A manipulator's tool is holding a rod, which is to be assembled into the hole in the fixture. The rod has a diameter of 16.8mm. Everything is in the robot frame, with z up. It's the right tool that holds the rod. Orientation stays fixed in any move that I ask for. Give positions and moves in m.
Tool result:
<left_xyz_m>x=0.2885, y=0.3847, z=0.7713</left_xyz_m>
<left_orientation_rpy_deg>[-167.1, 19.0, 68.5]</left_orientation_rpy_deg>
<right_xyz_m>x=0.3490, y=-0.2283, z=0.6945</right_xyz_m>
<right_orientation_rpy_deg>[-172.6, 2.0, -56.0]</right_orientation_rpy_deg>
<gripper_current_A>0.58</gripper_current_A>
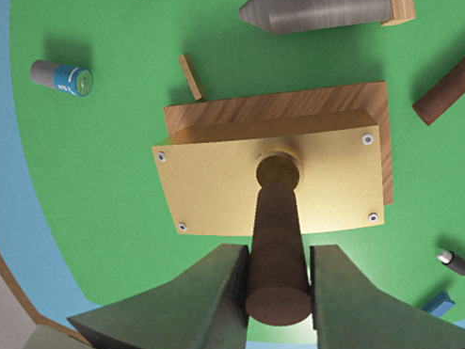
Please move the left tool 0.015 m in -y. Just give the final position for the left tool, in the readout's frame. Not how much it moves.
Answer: x=0.2885, y=0.3697, z=0.7713
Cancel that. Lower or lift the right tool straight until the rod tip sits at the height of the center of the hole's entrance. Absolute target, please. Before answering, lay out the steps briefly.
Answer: Now at x=0.3490, y=-0.2283, z=0.6945
Move by x=0.0000, y=0.0000, z=-0.0092
x: 0.3490 + 0.0000 = 0.3490
y: -0.2283 + 0.0000 = -0.2283
z: 0.6945 - 0.0092 = 0.6853
Answer: x=0.3490, y=-0.2283, z=0.6853
